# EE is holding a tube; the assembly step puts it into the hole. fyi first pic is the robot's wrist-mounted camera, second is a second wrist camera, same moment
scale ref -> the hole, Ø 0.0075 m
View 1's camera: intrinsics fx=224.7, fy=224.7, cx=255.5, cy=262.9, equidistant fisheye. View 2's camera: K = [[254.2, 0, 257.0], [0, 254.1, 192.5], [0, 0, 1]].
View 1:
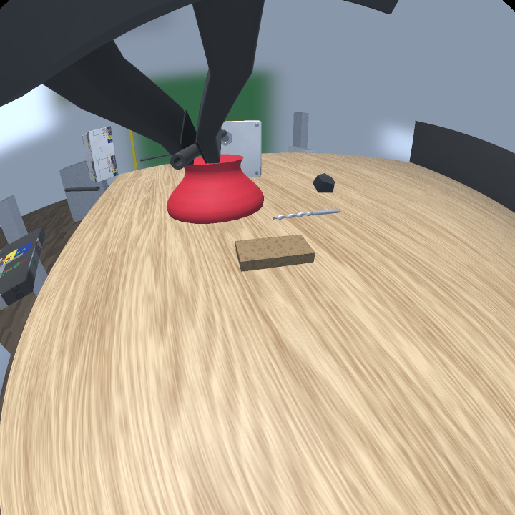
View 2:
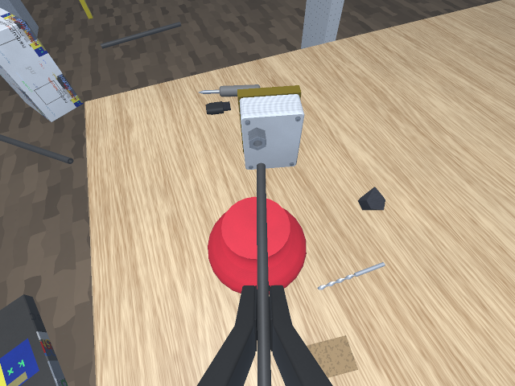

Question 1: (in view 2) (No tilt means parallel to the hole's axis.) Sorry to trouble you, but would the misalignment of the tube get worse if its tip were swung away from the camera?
No
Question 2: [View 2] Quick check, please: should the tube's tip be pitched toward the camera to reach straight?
No
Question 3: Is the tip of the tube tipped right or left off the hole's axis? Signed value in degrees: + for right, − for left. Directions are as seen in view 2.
4
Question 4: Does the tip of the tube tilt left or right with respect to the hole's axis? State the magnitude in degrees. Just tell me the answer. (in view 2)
Right, 4°
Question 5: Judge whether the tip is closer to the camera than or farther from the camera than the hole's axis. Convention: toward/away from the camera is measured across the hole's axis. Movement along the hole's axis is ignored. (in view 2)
Closer
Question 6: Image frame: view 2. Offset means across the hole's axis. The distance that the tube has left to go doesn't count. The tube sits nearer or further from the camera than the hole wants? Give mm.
Nearer, 8 mm.
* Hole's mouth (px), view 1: (225, 138)
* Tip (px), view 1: (223, 133)
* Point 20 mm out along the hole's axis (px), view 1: (224, 140)
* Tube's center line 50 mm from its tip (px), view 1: (214, 138)
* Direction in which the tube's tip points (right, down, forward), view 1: [0.00, -0.61, 0.79]
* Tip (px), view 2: (260, 165)
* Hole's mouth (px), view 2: (257, 144)
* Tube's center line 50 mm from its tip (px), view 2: (261, 225)
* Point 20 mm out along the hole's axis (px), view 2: (259, 161)
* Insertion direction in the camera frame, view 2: [-0.08, -0.83, 0.55]
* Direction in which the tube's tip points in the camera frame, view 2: [-0.01, -0.85, 0.53]
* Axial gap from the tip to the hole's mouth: 31 mm
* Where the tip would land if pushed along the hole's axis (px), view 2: (257, 137)
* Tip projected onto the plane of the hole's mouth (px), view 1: (225, 131)
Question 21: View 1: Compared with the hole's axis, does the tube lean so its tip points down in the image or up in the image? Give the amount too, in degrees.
Up, 2°
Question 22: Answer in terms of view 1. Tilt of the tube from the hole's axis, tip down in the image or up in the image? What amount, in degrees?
Up, 2°
